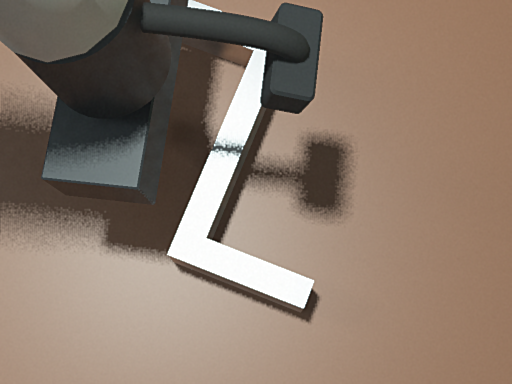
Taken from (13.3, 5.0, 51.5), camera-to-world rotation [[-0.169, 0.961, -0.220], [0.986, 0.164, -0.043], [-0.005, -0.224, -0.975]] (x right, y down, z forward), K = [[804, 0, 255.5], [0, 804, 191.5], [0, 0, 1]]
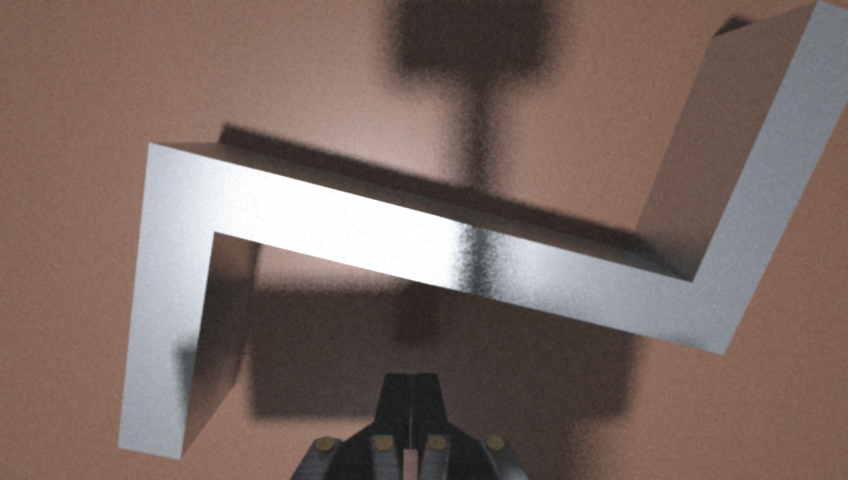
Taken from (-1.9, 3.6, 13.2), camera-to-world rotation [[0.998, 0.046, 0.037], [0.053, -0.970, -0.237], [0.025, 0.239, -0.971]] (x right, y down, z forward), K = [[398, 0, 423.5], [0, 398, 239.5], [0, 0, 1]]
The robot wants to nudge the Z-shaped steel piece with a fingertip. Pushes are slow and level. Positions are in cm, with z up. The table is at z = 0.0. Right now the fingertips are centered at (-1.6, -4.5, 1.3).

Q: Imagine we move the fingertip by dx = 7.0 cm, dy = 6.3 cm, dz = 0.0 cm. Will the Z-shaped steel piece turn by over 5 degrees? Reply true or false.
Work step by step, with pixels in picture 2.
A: The push goes from (411, 385) to (647, 214).
In picture 2, it goes mostly right.
The center of mass is at (454, 241).
The push's line passes below the center of mass.
Pushing right, below the center of mass, turns it counterclockwise.
Answer: true
